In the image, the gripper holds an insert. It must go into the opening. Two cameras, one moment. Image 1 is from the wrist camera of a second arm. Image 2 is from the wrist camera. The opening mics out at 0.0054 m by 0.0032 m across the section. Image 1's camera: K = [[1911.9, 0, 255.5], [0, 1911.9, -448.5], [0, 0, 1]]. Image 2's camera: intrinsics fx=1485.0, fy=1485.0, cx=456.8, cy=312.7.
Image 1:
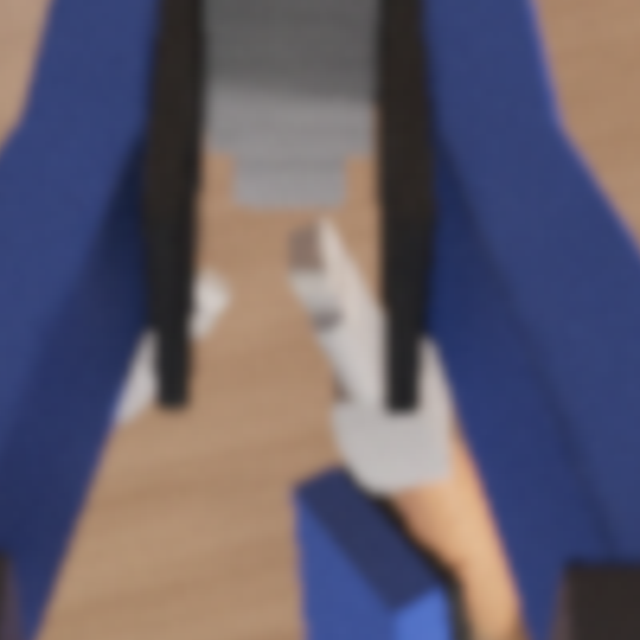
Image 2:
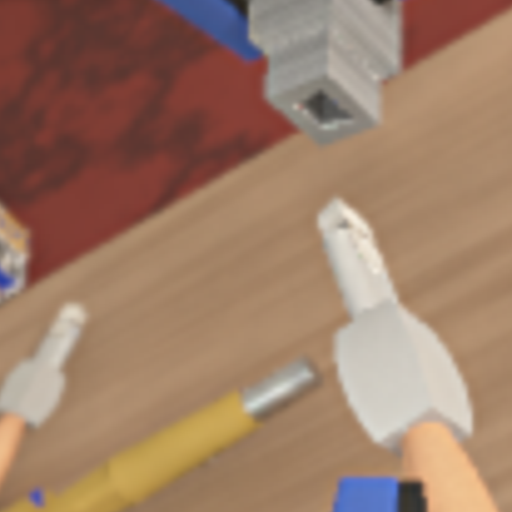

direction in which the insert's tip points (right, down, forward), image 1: [-0.34, -0.78, -0.53]
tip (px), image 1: (306, 248)
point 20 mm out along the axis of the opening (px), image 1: (288, 329)
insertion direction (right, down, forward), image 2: [-0.02, -0.87, 0.49]
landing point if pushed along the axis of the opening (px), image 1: (308, 135)
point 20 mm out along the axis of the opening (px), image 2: (318, 286)
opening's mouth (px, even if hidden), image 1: (289, 149)
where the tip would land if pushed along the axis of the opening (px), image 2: (341, 113)
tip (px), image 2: (339, 217)

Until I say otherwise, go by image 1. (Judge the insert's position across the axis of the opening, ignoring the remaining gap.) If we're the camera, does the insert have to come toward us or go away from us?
toward us

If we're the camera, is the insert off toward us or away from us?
away from us
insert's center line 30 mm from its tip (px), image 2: (438, 472)
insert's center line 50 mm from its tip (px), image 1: (494, 590)

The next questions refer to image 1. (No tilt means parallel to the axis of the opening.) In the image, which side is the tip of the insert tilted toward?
Left
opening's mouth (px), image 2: (324, 111)
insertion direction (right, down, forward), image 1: [0.00, -0.84, -0.55]

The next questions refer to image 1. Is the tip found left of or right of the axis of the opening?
right

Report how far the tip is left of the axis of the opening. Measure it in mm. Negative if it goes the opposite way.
-1.3
